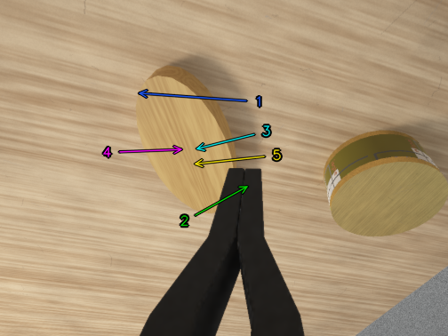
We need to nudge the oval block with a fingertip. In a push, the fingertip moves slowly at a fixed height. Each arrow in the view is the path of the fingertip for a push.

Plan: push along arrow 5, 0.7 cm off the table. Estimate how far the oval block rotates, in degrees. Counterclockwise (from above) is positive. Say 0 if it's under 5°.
-17
